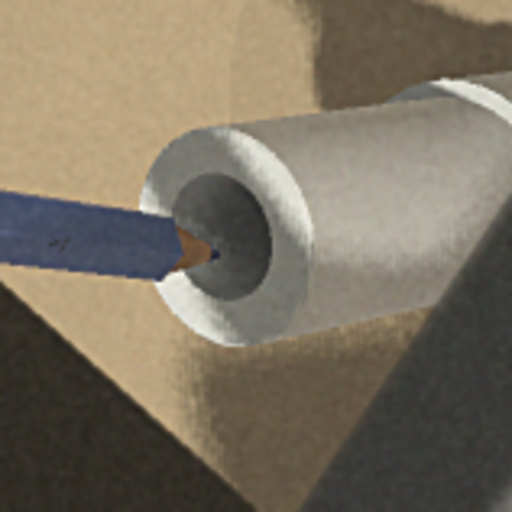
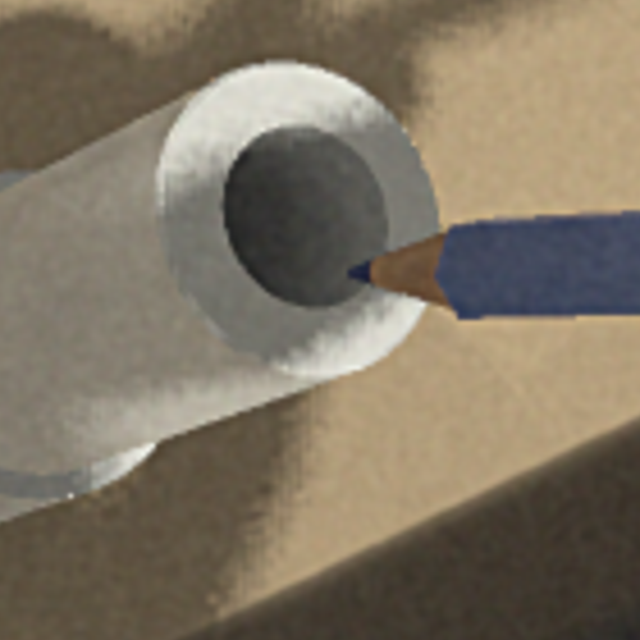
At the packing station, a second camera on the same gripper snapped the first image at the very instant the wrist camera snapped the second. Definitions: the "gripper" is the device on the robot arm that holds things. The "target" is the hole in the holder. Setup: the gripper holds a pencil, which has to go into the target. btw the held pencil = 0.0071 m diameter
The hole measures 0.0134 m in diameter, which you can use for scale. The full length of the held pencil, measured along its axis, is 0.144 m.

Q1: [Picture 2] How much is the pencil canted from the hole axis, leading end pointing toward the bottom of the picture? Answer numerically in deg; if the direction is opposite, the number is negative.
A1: -14
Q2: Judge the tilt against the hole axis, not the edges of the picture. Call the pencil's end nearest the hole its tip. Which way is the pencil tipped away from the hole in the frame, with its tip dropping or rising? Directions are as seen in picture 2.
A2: rising
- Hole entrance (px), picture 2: [307, 215]
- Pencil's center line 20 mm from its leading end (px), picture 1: [97, 238]
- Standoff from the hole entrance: 7 mm
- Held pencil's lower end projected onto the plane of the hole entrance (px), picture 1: [267, 246]
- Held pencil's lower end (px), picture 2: [351, 273]
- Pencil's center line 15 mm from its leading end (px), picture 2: [515, 266]
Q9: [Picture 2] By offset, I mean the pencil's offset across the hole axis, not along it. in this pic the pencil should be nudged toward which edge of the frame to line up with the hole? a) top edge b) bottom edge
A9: a
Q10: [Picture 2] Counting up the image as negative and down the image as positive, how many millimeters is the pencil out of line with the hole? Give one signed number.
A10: +5 mm
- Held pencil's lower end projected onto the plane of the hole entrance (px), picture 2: [292, 296]
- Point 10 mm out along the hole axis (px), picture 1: [152, 248]
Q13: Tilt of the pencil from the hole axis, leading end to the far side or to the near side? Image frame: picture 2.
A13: Near side
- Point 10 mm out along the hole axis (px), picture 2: [387, 180]
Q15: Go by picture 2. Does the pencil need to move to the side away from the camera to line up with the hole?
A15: Yes
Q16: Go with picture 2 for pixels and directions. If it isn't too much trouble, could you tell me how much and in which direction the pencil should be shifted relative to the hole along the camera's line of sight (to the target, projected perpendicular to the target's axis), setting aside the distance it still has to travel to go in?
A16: 4 mm away from the camera
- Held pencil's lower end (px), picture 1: [217, 255]
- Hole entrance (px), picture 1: [219, 236]
